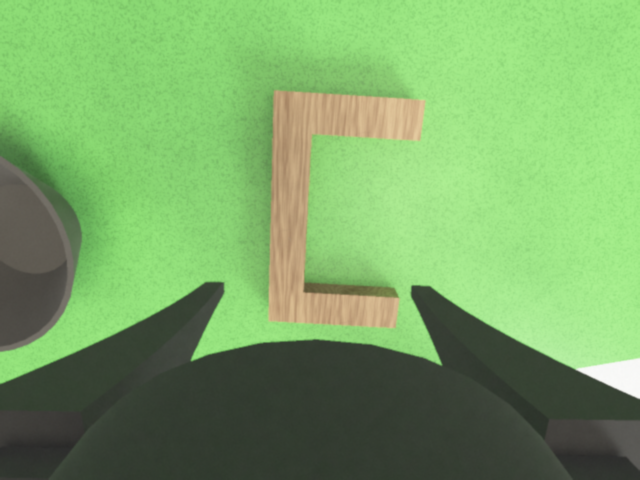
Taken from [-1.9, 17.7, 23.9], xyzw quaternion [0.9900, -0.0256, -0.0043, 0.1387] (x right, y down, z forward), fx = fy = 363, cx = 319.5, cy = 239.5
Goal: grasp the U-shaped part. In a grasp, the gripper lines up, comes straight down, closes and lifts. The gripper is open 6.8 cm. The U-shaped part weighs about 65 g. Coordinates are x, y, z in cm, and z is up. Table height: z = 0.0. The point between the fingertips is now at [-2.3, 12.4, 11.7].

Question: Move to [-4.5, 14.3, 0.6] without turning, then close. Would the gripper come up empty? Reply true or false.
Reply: false
